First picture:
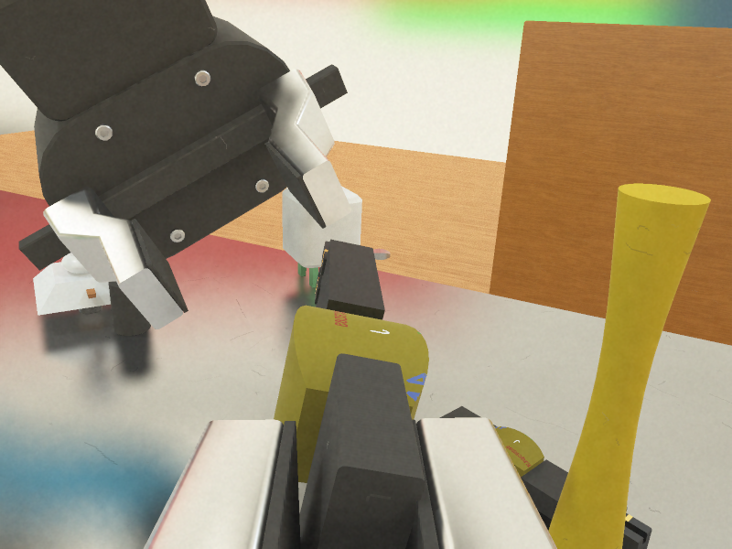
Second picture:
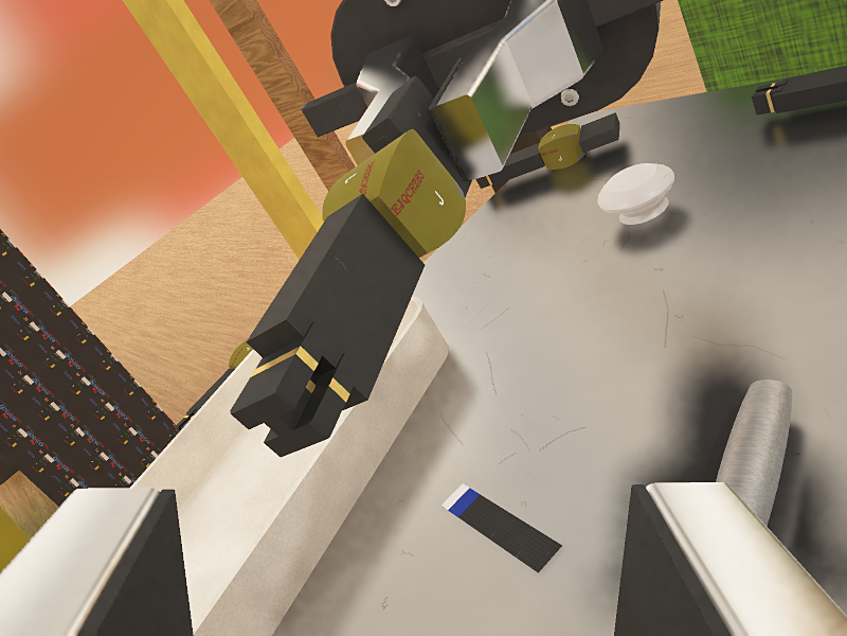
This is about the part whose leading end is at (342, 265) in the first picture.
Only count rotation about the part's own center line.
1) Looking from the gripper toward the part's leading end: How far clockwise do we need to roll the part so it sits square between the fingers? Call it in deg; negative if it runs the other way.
-12.6
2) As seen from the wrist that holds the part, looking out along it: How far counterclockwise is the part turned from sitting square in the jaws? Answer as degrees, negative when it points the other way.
-12.6
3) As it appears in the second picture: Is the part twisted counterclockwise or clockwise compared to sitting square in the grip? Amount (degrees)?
12.6° counterclockwise
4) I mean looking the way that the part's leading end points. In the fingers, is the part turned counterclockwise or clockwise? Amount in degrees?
12.6° clockwise
